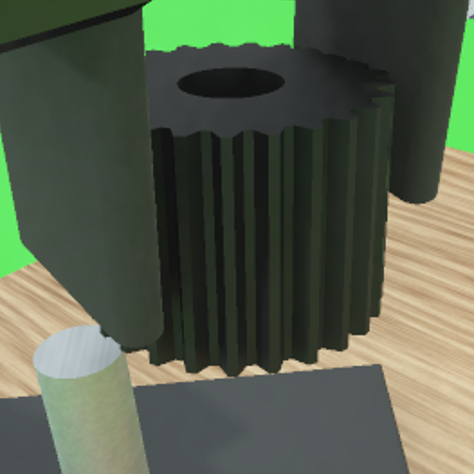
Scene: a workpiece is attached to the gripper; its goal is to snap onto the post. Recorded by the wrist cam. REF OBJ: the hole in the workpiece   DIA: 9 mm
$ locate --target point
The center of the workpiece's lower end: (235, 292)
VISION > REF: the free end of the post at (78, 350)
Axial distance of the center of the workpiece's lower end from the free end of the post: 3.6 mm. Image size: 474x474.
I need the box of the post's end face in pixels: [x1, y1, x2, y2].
[33, 324, 123, 378]
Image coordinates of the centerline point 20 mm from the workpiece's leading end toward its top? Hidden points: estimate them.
(230, 83)
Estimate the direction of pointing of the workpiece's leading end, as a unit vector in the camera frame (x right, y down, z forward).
[0.02, 0.89, 0.45]
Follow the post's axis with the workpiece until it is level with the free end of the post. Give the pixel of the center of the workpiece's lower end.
(239, 325)
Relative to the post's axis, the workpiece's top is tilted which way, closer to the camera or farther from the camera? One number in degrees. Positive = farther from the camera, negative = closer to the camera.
+2
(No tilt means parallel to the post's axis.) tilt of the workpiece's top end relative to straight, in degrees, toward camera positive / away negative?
-2°
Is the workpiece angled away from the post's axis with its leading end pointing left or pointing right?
Left
